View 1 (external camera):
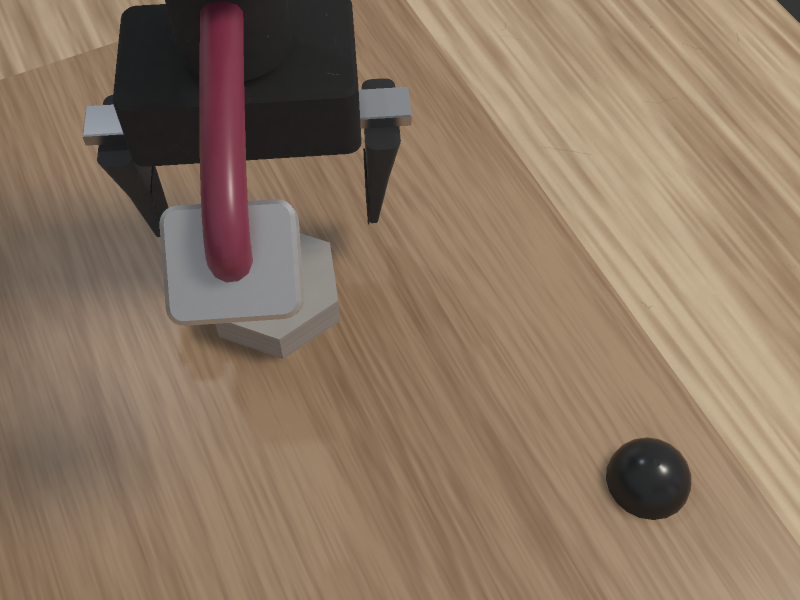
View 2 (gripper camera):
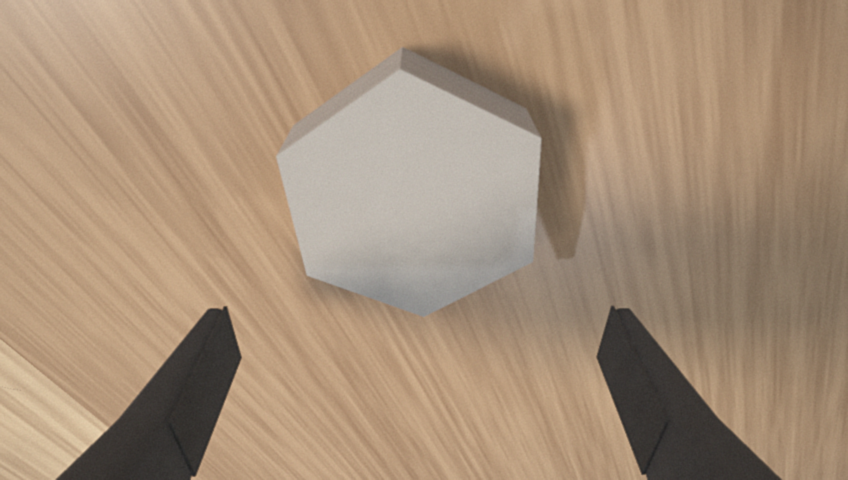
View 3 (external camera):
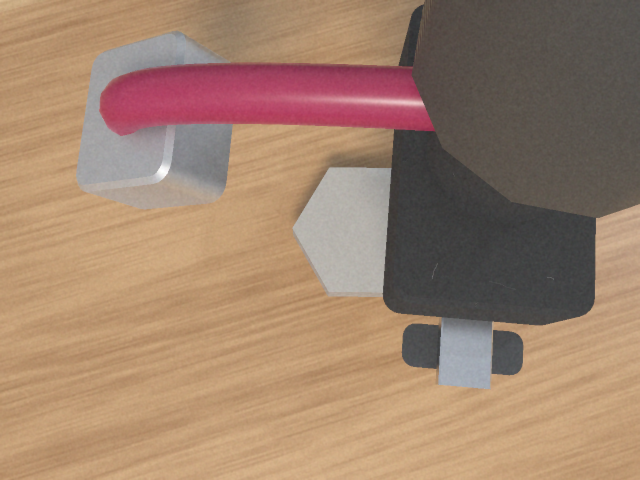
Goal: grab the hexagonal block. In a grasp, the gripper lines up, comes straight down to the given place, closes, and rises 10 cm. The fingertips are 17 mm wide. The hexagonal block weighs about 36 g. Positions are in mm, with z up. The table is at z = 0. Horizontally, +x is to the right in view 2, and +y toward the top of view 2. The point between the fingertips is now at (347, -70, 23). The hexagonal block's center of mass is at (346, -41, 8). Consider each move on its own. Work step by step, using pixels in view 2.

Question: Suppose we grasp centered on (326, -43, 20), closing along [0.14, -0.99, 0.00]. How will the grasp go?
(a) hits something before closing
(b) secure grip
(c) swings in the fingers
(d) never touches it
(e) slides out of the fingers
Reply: Open fingertips: (250, 10) and (361, 370)
Their height above the table: 20 mm
Way in: clear.
Between the pads: nothing. They close 4 mm short of it.
Answer: d

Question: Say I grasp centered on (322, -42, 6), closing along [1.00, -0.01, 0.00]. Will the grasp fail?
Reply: Open fingertips: (124, 195) and (496, 196)
Their height above the table: 6 mm
Way in: a finger hits the hexagonal block at (509, 186).
Answer: Yes.

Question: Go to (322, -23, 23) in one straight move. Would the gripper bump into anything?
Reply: Path of the gripper's tip: (419, 332) to (280, 149)
Height above the table: 23 mm to 23 mm
Nothing is in the way.
Answer: No
